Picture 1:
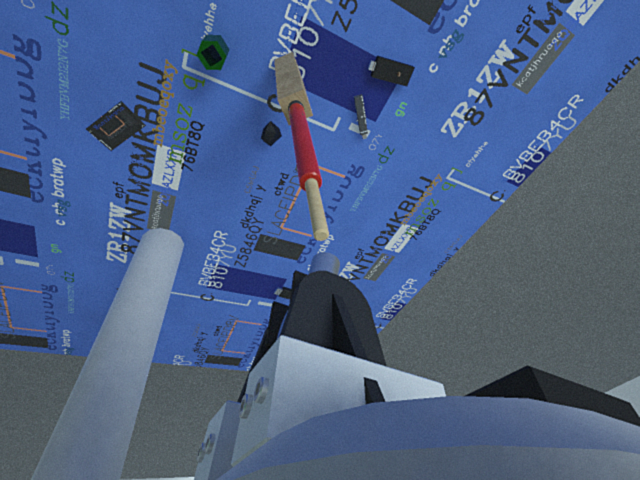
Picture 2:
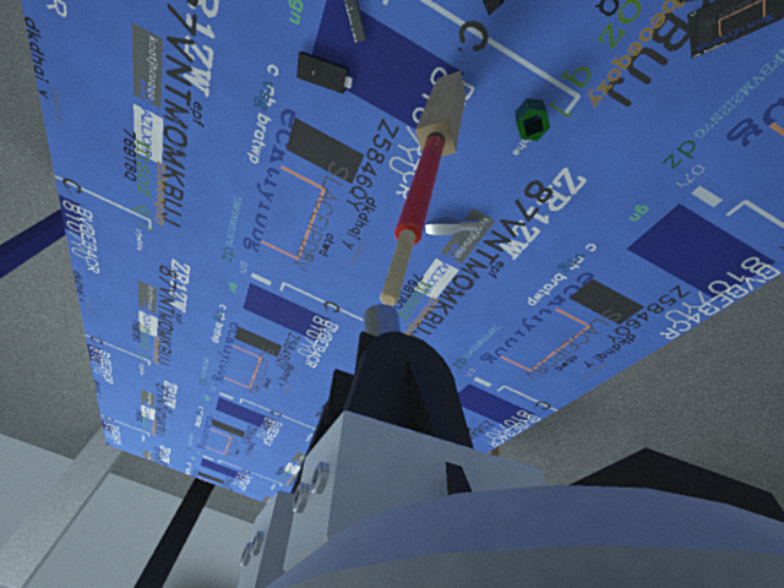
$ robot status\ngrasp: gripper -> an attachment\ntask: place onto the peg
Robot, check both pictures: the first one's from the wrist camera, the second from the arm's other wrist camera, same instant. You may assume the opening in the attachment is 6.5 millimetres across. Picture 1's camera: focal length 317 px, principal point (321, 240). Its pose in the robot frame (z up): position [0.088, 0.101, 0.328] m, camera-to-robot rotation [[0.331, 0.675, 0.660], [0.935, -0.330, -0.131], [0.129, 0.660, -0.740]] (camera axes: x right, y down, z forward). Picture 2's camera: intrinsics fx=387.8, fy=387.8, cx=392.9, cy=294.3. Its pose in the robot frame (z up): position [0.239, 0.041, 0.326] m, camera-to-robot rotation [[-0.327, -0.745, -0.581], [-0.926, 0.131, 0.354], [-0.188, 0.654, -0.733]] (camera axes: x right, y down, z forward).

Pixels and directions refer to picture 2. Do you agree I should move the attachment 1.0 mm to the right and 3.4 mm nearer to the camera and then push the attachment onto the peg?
No. That move goes the wrong way. Tilt the attachment's tail end 17° to the left, pivoting on its leading end. Move the attachment 1.0 mm to the right and 3.4 mm further from the camera. Then push it straight on.
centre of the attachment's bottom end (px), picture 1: (325, 262)
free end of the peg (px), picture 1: (321, 236)
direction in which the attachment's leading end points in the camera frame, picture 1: [0.16, -0.61, 0.78]
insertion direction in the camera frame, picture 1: [-0.13, -0.66, 0.74]
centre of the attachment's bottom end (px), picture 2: (380, 315)
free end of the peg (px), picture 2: (388, 300)
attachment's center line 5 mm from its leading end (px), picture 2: (382, 328)
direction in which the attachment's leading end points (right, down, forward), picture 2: [-0.10, -0.71, 0.70]
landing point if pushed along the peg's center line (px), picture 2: (387, 292)
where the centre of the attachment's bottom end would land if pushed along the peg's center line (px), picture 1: (322, 243)
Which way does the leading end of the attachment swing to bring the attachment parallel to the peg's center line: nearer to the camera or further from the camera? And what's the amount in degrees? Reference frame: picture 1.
6° nearer
